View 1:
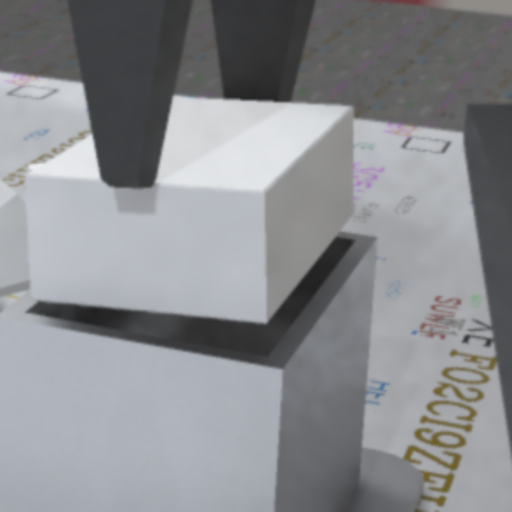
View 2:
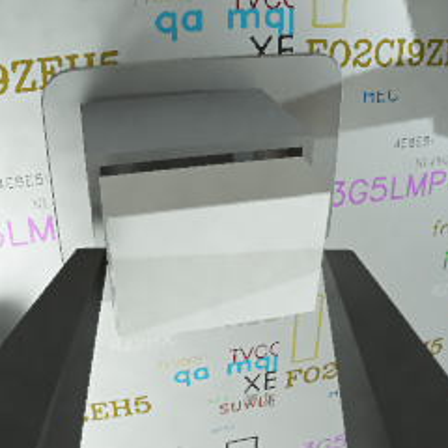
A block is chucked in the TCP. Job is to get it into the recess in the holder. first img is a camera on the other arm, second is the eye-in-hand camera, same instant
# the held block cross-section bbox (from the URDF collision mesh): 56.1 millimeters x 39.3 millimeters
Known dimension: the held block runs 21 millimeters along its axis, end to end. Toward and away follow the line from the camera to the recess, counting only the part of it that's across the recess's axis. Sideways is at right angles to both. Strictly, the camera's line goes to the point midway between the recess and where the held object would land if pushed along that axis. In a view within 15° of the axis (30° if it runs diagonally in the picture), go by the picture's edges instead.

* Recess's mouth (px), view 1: (203, 273)
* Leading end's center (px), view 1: (205, 254)
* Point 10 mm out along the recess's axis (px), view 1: (206, 218)
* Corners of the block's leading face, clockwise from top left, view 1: (31, 301), (157, 200), (354, 215), (266, 324)
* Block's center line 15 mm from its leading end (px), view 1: (202, 171)
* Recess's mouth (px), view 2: (205, 220)
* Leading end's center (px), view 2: (203, 226)
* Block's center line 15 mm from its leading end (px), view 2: (216, 257)
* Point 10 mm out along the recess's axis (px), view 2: (213, 237)
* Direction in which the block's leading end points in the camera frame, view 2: [-0.25, -0.52, 0.81]
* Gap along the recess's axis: 2.9 mm
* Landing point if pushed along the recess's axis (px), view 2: (201, 222)
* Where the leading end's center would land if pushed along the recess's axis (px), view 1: (204, 270)
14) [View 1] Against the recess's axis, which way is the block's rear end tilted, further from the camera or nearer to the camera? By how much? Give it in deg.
1° further
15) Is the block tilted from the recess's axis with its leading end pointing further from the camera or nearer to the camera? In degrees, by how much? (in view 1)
1° nearer
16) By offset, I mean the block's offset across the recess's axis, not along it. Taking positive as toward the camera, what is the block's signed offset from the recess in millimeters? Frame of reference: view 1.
-1.2 mm
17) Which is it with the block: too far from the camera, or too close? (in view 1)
Too far from the camera, 1.2 mm.
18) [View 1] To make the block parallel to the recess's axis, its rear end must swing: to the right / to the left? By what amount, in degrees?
4° right
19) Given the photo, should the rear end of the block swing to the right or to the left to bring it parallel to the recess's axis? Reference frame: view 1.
Right
